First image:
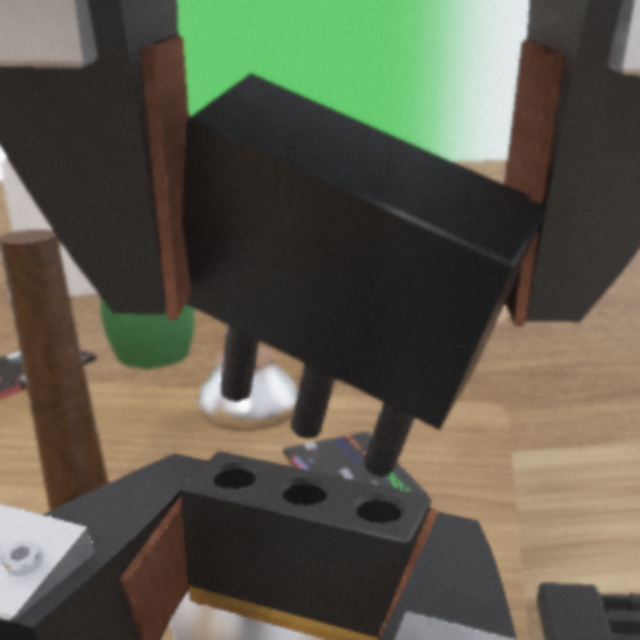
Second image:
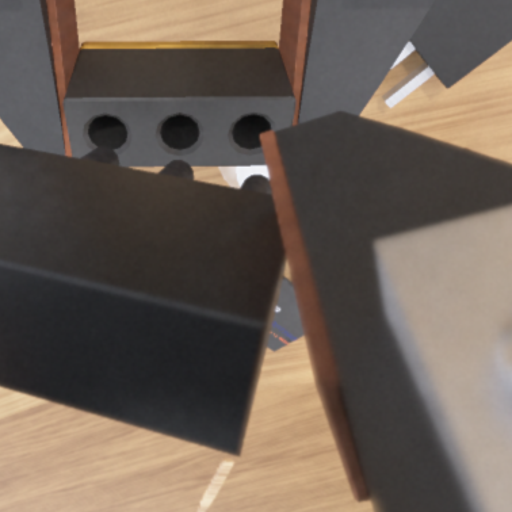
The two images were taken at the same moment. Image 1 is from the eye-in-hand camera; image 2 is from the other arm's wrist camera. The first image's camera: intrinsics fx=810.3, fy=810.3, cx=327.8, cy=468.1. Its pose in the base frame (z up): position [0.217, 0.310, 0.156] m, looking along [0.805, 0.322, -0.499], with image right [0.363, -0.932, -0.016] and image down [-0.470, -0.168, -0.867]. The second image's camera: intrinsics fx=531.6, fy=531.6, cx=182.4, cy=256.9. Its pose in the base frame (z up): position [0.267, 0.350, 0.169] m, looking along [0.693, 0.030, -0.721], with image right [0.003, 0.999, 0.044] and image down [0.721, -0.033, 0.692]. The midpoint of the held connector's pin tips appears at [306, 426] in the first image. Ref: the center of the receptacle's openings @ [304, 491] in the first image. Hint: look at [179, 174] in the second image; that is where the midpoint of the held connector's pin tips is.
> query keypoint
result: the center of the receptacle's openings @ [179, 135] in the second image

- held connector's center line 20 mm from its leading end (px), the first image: [331, 326]
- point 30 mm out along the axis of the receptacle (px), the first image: [305, 302]
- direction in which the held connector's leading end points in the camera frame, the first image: [-0.18, 0.60, 0.78]
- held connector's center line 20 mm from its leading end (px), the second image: [131, 225]
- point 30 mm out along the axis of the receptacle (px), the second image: [180, 261]
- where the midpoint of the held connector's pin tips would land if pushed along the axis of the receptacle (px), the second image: [178, 135]
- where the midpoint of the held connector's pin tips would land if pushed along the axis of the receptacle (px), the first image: [306, 490]
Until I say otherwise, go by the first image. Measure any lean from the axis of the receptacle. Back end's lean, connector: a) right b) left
a
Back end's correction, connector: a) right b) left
b
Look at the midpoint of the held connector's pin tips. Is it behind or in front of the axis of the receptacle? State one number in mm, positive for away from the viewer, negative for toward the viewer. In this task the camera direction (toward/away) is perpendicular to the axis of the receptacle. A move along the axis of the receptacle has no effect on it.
0
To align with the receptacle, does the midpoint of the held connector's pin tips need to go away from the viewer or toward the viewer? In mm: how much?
0 mm
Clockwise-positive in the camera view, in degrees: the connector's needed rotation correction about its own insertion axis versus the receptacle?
-3°
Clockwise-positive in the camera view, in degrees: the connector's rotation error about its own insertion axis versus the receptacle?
3°
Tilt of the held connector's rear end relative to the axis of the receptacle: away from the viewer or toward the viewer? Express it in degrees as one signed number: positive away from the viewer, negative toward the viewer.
-22
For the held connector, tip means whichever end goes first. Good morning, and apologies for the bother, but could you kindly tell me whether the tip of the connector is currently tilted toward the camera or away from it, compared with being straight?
Away
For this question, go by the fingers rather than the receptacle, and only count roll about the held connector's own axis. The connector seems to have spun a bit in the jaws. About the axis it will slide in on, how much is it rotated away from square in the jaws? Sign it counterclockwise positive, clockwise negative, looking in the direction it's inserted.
-25°
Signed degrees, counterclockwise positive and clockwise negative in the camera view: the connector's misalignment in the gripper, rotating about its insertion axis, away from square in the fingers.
-25°
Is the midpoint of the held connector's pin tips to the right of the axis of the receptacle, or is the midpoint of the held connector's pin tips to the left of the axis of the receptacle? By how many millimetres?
0 mm
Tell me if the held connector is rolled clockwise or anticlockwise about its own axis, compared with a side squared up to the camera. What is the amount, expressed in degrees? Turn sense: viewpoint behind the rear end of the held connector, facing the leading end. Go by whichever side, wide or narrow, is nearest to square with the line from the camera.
17 degrees clockwise
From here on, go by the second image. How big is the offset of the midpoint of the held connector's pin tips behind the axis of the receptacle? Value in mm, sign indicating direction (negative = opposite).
0
